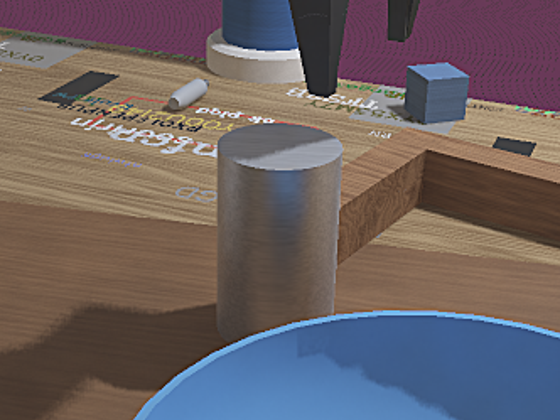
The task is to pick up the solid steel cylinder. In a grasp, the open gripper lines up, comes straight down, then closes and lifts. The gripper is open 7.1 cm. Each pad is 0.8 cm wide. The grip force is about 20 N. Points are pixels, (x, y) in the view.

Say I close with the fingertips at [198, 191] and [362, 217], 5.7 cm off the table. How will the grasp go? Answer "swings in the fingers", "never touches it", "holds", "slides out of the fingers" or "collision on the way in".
holds
